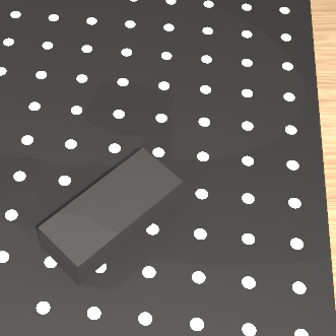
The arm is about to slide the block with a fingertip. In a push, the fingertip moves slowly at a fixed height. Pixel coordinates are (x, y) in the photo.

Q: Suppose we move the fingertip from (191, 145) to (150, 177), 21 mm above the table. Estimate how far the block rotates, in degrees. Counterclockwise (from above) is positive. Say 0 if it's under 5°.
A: 0

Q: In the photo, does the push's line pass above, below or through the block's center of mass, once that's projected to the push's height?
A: Through it

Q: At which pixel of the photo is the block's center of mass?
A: (111, 213)

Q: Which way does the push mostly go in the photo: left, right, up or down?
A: left
